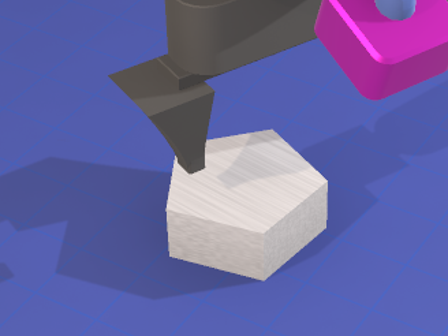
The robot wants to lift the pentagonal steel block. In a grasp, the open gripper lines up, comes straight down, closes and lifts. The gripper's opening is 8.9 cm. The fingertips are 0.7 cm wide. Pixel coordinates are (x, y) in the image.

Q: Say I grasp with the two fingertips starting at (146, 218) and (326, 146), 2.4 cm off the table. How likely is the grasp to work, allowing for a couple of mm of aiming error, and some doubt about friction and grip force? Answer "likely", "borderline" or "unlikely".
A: borderline
